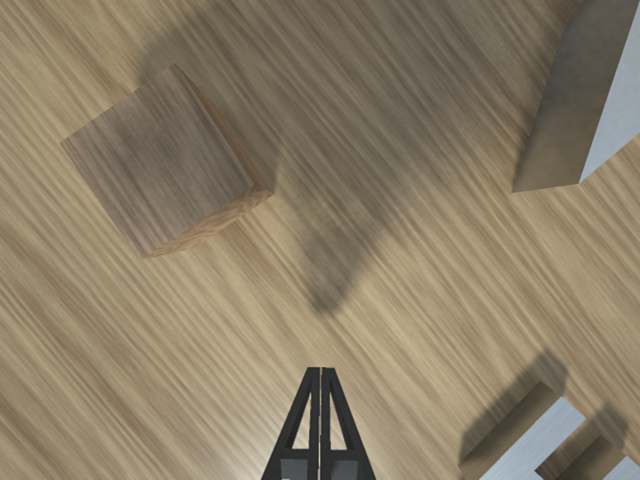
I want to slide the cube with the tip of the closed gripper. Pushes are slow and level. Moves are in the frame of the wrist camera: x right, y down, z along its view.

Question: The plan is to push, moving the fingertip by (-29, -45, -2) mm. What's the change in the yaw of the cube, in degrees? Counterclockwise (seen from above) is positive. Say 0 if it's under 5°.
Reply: 0
